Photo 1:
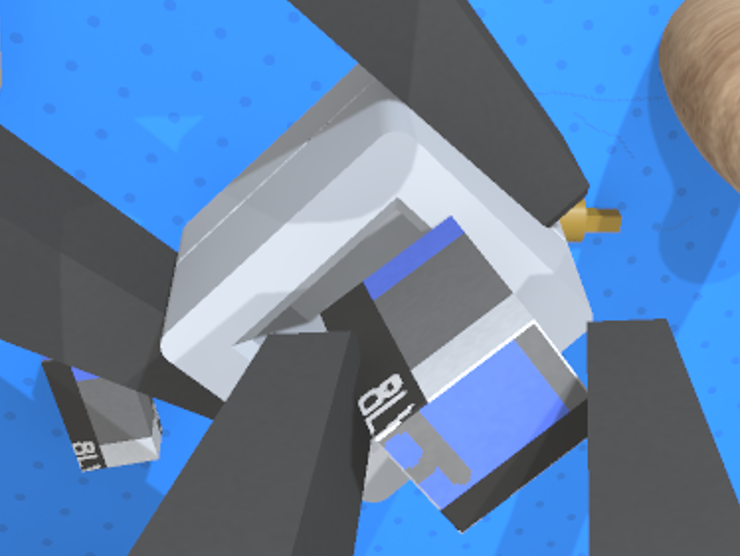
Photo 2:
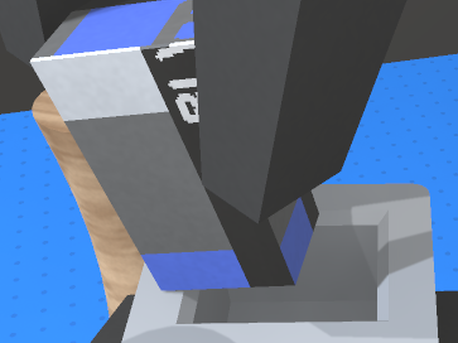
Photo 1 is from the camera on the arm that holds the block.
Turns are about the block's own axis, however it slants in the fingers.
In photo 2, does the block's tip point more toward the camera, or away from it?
away
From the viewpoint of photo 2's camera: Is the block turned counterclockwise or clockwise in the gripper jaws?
counterclockwise
